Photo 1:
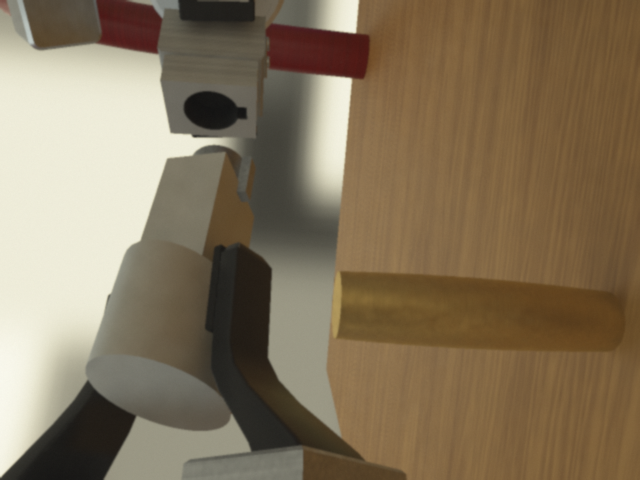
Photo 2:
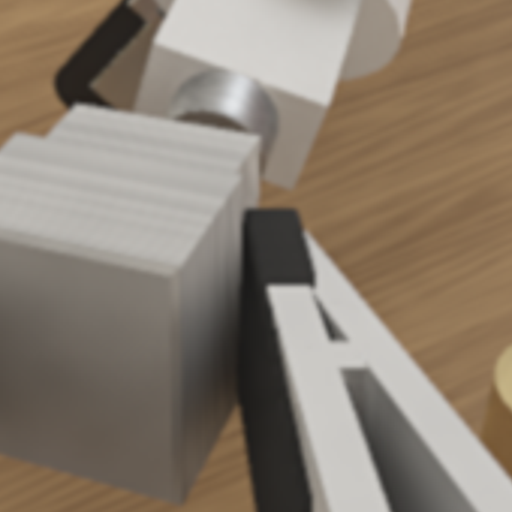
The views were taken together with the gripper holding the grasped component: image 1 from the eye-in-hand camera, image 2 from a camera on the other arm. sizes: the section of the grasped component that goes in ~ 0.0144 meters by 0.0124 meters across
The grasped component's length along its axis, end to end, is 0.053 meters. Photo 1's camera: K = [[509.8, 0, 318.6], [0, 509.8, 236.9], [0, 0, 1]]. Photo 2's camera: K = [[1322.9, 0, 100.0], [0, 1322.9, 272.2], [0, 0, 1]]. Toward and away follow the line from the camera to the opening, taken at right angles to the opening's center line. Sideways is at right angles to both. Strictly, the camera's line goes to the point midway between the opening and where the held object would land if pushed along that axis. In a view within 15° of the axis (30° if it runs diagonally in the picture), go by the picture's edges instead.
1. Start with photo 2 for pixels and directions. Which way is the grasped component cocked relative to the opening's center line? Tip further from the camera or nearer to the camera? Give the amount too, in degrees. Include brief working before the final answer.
Tip at [209, 156]
30 mm back along its center line: [265, 19]
If it were straight, that would be at [292, 42]
The difference has a component of 4.4 px nearer to the camera
At about 7.16 px/mm, that's 4.4 / 7.16 = 0.6 mm
Its tail end leans asin(0.6 / 30) = 1° that way, so its tip points further from the camera
Final answer: 1° further
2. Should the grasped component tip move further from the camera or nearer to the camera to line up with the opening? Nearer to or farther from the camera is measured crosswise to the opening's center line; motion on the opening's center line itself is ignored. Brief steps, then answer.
Photo 2: tip at [209, 156], opening at [167, 220]
Photo 1: tip at [219, 164], opening at [211, 111]
Let g be the gap along the axis, d the offset away from photo 2's camera, and s the offset to the right in photo 2
s ≈ -0.4 mm
In photo 2 it looks 8.2 mm out along the axis: 0.63 g - 0.78 d = 8.2
In photo 1 it looks 2.8 mm across the axis (right is positive): 0.79 d + 0.61 s = 2.8
Solving: g = 17.8 mm, d = 3.9 mm
Final answer: Nearer
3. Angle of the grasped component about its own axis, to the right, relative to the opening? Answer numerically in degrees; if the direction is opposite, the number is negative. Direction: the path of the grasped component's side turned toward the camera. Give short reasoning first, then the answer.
Across its tip, its midline runs from [158, 137] to [259, 175]
Matched to the opening, that would run from [156, 150] to [262, 162]
So it's rolled about 17° to the right
Final answer: 17
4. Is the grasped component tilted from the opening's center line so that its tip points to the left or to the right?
Right
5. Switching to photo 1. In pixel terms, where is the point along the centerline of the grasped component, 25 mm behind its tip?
[197, 255]
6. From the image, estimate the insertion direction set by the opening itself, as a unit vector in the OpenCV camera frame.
[-0.03, -0.87, 0.50]
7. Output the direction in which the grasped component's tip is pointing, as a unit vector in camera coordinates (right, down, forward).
[0.05, -0.79, 0.61]
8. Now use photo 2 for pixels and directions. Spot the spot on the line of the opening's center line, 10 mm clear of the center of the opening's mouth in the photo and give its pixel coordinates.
[203, 170]
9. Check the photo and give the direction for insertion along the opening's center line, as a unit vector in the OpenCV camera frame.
[-0.41, 0.54, -0.74]
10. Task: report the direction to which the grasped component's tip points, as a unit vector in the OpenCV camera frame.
[-0.29, 0.63, -0.72]
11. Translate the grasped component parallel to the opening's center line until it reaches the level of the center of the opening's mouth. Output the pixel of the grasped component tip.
[145, 243]
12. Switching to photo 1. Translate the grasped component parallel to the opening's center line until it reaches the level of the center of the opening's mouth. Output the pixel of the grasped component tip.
[224, 105]
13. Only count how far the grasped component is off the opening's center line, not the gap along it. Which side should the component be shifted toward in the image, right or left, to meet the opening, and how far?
Left, 2.9 mm
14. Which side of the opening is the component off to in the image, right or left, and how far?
Right, 2.9 mm
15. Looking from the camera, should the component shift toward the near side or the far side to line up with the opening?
Far side
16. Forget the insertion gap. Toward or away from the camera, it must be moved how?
Away from the camera
